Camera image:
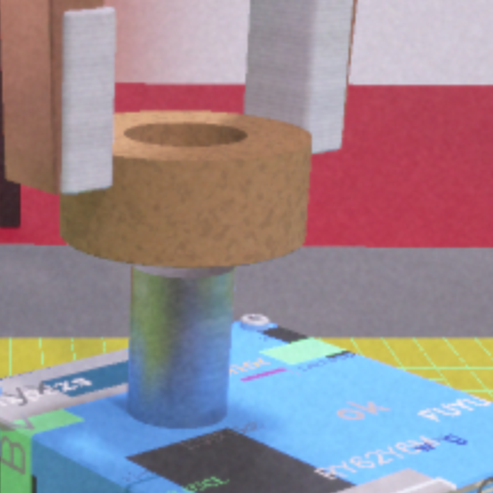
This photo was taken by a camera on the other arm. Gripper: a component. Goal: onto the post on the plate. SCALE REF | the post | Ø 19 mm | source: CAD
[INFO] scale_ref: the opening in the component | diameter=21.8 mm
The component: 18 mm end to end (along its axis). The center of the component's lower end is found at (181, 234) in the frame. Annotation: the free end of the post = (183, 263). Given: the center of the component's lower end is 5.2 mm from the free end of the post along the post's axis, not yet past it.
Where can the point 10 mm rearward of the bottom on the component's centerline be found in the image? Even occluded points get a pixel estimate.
(183, 179)
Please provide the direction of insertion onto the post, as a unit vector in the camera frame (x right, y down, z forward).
[0.00, 0.92, 0.39]
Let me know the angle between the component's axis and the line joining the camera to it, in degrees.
75
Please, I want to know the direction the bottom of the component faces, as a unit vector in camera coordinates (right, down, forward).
[0.00, 0.92, 0.39]
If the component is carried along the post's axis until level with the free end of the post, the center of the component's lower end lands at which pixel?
(180, 262)
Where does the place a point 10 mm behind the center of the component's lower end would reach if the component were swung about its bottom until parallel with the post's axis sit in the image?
(183, 179)
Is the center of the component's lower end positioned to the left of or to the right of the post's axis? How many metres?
0.0006 m left
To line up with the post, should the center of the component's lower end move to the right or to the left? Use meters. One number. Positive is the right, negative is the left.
0.0006
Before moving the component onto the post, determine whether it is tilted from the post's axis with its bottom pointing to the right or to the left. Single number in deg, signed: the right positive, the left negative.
0
